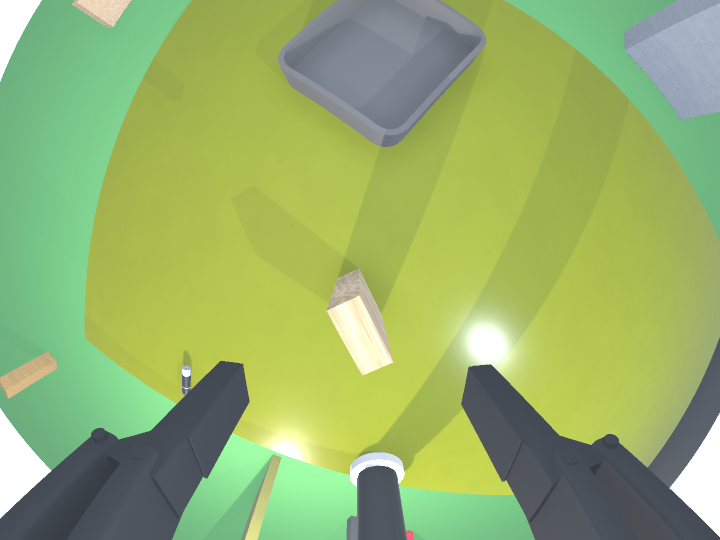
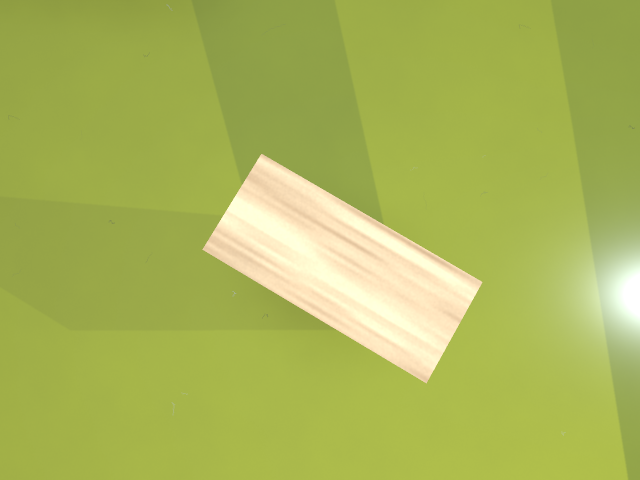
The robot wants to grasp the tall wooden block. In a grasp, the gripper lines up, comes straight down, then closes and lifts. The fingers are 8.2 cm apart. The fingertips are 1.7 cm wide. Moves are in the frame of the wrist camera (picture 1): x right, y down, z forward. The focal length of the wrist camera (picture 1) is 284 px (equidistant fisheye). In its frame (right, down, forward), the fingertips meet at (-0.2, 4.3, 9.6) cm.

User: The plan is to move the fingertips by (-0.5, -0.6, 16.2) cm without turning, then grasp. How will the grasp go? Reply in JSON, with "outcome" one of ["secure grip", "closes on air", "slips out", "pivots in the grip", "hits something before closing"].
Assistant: {"outcome": "secure grip"}

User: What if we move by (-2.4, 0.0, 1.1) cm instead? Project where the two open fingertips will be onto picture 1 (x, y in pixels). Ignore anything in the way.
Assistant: (207, 368) and (399, 379)

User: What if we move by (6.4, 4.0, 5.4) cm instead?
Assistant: (396, 412) and (520, 399)
